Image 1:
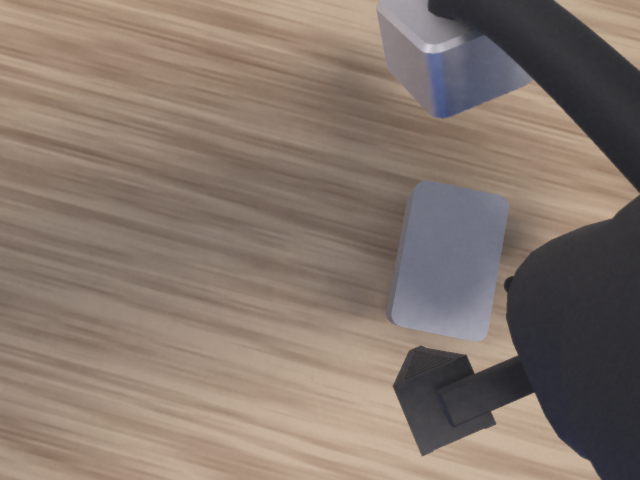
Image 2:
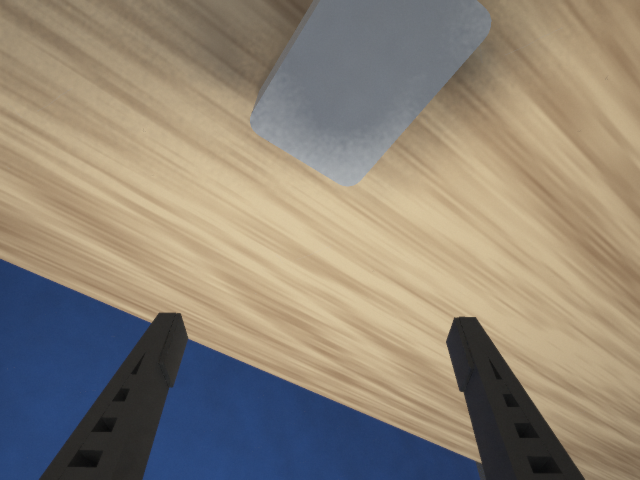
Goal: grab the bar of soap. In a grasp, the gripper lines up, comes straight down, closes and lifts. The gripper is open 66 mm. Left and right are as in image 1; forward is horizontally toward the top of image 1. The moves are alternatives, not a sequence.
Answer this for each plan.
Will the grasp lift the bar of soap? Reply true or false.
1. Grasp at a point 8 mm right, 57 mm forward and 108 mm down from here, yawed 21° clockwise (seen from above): true
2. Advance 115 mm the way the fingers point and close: false
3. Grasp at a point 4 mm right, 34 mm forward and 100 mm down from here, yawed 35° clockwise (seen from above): true
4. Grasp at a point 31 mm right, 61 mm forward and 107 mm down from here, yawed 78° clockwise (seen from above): false
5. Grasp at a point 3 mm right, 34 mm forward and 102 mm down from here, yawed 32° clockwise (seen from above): true
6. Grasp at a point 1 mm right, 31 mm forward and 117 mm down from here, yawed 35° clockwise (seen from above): true
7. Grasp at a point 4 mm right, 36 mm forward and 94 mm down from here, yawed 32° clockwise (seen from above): false
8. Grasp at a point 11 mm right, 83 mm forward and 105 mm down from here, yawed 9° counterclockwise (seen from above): false
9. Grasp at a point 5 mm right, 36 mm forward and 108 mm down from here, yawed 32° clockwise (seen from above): true
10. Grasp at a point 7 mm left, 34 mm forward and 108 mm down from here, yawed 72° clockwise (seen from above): false
